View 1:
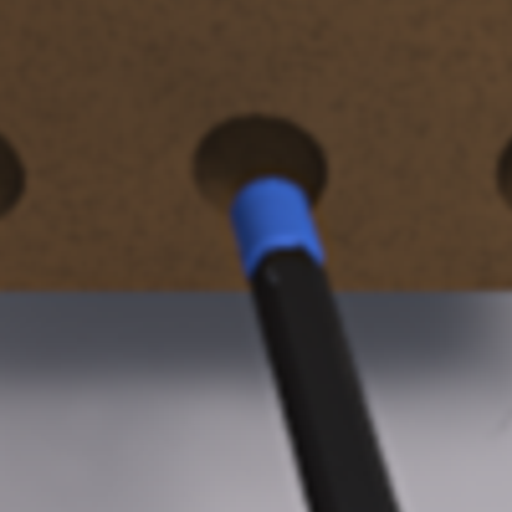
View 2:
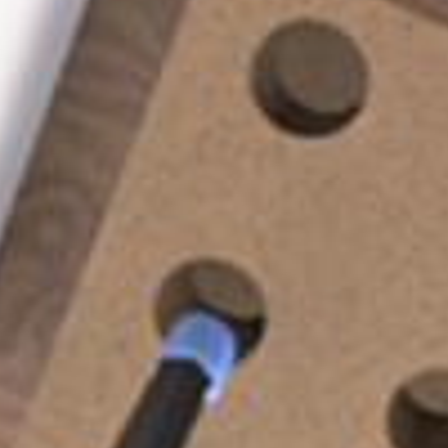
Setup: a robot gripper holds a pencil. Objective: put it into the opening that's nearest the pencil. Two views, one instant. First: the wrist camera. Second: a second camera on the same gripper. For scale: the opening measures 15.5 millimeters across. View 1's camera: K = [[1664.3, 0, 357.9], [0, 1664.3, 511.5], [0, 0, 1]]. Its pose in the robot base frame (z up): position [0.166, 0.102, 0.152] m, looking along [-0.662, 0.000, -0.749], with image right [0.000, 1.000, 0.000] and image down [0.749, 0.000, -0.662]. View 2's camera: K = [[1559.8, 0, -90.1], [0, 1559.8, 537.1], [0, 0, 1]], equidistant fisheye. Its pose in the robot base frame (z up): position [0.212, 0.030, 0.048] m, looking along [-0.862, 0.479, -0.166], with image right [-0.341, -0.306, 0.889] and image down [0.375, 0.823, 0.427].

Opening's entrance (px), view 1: [260, 171]
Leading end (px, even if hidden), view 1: [267, 206]
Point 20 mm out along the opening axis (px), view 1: [252, 288]
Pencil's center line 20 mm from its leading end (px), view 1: [300, 324]
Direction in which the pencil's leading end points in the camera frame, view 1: [-0.21, -0.72, 0.67]
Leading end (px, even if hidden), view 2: [203, 339]
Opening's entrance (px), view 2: [209, 314]
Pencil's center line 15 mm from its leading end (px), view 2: [176, 395]
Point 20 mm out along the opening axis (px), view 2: [182, 355]
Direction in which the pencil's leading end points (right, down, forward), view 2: [0.38, -0.55, 0.75]
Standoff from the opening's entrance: 8 mm
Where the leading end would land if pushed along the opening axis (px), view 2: [213, 325]
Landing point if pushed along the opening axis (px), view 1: [269, 164]

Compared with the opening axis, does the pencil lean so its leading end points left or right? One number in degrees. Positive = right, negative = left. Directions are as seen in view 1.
-11.7

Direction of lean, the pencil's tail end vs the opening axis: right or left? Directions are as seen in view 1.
Right

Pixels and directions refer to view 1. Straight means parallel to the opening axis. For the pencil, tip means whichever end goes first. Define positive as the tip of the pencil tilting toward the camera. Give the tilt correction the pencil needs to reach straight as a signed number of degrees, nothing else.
2.5

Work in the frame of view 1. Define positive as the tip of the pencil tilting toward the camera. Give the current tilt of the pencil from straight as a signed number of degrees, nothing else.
-2.5
